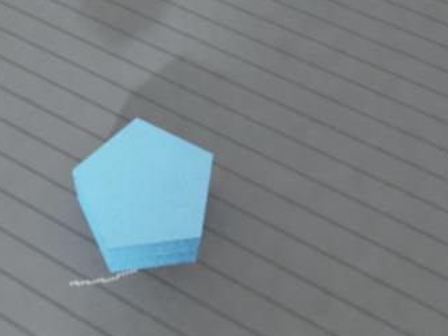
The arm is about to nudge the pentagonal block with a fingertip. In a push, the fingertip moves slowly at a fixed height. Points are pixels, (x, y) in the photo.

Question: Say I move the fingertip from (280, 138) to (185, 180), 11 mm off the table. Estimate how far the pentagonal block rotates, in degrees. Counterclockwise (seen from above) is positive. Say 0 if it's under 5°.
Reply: 0
